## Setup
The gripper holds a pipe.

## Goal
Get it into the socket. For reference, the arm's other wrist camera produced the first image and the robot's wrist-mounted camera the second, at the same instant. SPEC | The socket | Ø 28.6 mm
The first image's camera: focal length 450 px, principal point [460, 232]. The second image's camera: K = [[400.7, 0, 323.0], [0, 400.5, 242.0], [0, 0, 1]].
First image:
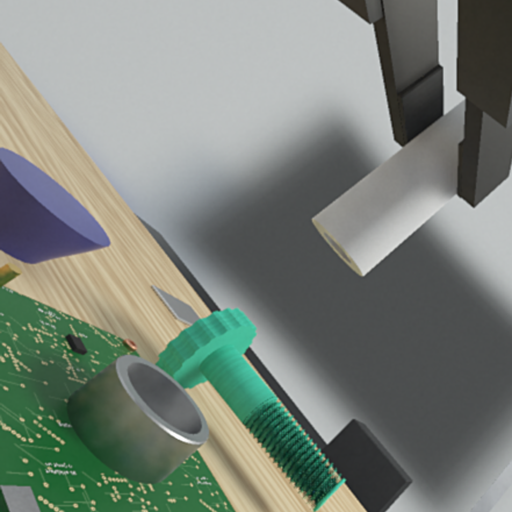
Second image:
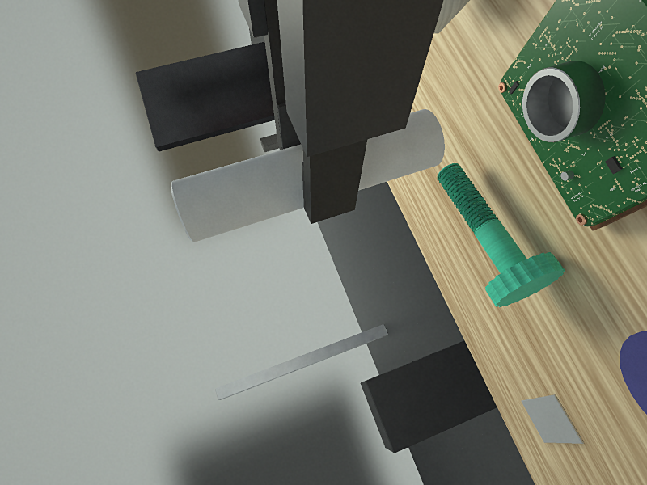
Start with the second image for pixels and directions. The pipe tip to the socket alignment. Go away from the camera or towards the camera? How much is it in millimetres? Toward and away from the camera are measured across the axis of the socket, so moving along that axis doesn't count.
Away, 3 mm
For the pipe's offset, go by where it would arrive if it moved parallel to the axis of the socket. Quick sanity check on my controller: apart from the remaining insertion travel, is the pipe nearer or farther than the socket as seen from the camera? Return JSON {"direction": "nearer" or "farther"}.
{"direction": "nearer"}
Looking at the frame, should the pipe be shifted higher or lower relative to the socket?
Lower
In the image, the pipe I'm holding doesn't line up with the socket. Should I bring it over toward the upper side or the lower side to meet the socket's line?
lower
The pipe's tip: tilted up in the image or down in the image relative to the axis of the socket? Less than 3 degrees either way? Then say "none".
none
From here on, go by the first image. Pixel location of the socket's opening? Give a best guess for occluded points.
[166, 397]
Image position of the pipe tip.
[337, 248]
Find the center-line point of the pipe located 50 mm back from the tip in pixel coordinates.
[442, 161]
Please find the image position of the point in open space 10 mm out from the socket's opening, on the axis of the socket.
[196, 372]
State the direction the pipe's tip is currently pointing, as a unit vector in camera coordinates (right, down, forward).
[-0.70, 0.64, -0.32]
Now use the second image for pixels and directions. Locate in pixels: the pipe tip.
[428, 138]
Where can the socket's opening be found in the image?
[548, 106]
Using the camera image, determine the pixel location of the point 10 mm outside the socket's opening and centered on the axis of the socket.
[530, 111]
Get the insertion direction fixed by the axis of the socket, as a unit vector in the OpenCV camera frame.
[0.93, -0.31, 0.17]
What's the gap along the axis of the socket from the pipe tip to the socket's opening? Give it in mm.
66 mm
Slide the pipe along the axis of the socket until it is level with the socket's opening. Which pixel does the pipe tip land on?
[552, 100]
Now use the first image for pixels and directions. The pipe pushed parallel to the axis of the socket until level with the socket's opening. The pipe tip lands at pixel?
[159, 396]
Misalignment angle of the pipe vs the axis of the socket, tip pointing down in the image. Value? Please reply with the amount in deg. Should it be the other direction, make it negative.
0
